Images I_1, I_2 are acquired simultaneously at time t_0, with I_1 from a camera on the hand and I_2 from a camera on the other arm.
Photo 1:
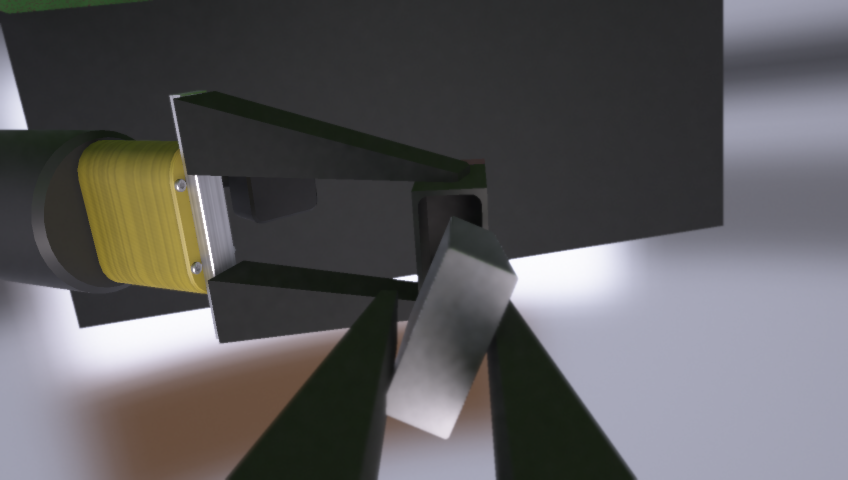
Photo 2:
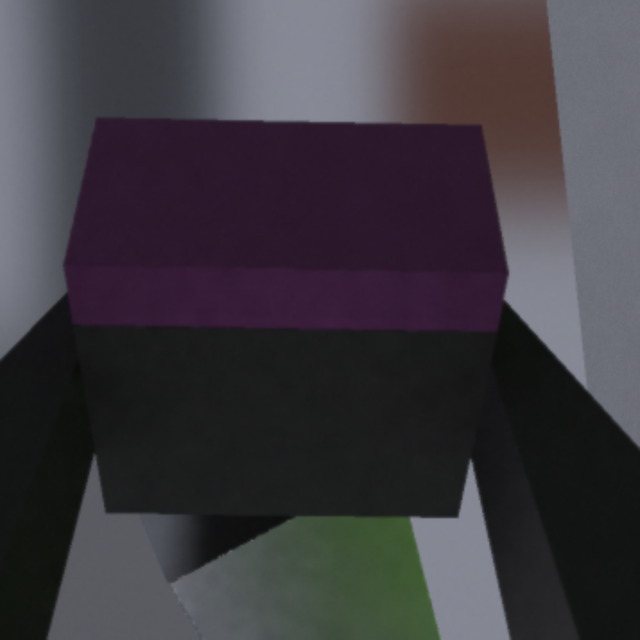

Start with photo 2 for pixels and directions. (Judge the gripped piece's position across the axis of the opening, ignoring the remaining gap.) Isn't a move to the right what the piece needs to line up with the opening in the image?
Yes

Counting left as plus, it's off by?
3 mm

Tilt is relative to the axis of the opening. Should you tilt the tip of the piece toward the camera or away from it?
away

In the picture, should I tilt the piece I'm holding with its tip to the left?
No

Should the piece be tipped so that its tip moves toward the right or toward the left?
Its tip should move toward the right.
